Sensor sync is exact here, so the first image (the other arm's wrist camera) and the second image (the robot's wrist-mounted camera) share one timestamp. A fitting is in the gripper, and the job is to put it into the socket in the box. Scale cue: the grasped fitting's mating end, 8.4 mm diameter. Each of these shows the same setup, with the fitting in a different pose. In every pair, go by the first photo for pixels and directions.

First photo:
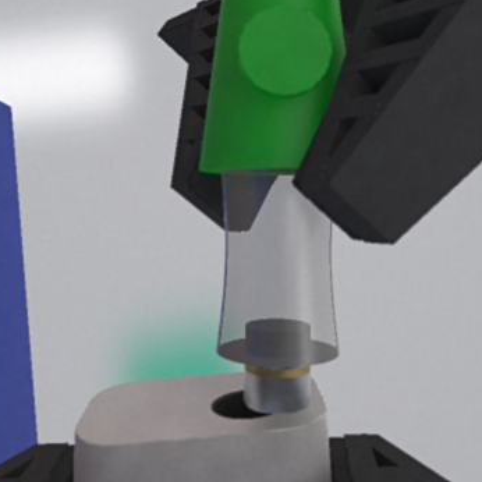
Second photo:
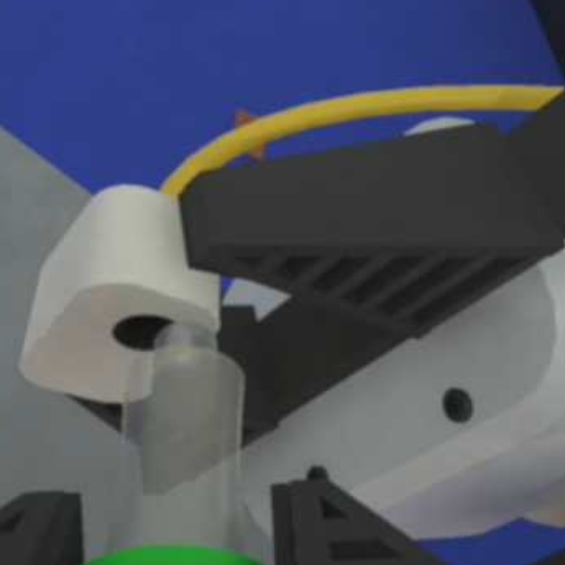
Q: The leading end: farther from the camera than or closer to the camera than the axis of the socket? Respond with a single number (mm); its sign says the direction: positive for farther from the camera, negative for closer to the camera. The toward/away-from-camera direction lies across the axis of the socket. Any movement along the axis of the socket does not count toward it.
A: -4
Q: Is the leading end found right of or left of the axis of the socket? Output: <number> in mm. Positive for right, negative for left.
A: 4
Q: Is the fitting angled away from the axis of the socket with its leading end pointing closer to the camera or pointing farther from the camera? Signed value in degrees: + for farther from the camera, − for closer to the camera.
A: -3
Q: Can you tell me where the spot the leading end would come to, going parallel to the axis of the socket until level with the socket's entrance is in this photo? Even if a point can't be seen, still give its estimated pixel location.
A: [278, 414]

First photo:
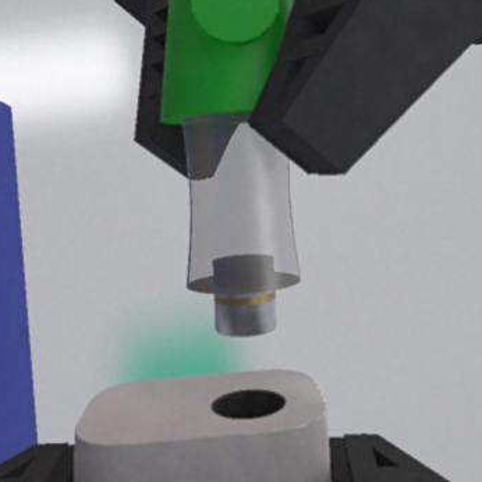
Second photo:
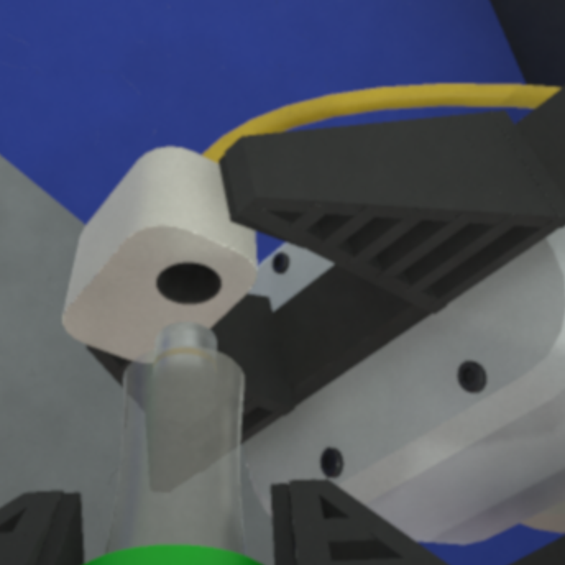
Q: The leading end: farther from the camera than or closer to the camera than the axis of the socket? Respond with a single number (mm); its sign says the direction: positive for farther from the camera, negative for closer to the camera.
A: 0
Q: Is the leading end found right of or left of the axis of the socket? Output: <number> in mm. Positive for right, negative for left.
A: 0
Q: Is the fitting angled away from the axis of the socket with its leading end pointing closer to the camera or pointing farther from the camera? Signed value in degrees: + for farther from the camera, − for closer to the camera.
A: 0
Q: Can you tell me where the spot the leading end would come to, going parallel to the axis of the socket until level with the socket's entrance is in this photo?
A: [249, 403]

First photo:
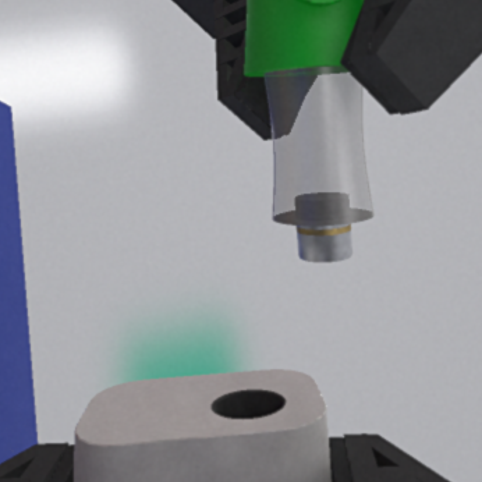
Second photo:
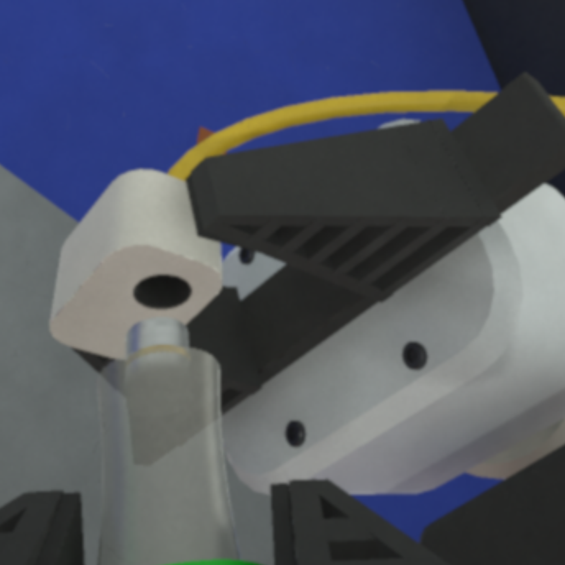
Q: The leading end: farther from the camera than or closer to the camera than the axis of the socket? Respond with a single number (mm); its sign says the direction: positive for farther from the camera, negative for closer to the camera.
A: 10
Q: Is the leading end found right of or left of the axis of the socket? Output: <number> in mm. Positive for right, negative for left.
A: 12
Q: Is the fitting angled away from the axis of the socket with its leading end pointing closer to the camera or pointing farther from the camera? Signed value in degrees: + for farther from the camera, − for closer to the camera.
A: 5
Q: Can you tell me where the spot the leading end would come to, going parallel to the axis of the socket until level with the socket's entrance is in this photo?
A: [333, 373]

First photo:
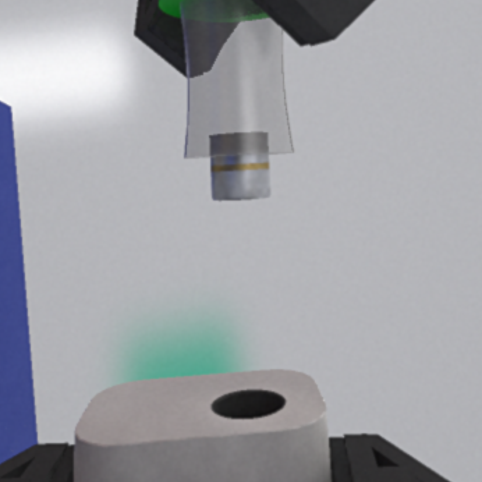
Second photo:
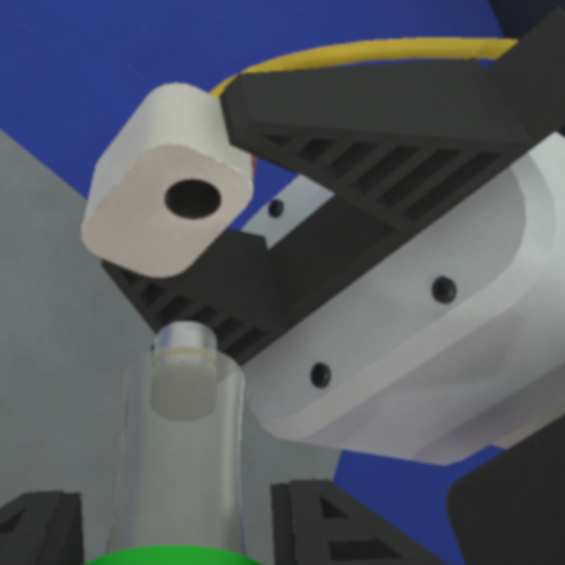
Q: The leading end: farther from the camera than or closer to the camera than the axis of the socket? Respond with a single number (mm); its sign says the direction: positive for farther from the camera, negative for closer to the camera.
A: 0
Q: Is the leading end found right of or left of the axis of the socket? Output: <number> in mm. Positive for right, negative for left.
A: 0
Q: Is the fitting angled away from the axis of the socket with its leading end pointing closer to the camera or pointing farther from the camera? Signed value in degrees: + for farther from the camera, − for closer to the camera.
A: 0
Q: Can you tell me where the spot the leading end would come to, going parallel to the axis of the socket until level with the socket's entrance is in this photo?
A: [250, 402]
